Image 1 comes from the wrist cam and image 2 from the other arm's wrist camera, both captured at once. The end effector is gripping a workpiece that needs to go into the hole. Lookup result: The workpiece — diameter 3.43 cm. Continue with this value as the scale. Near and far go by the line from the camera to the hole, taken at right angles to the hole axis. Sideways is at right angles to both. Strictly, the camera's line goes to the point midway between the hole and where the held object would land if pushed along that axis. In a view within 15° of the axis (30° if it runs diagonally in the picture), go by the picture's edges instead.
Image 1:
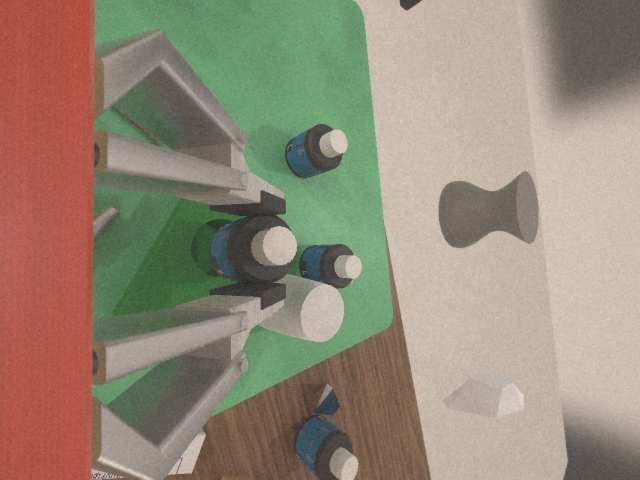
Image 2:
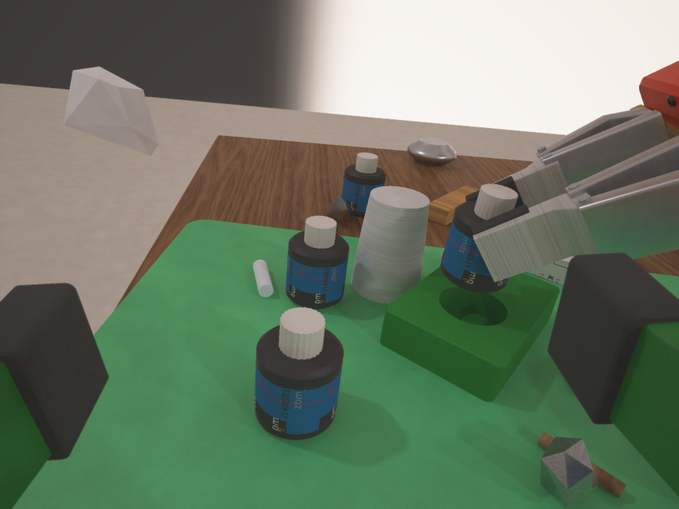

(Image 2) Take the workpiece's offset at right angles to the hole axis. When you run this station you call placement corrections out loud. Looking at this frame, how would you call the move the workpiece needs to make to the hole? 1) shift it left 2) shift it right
2

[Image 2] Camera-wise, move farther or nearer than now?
Nearer

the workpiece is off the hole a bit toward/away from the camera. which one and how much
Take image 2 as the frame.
away, 1.6 mm

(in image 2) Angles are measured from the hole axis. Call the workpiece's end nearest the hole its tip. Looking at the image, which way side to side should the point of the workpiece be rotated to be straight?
Right

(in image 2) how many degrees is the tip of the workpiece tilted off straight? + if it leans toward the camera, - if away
-3°
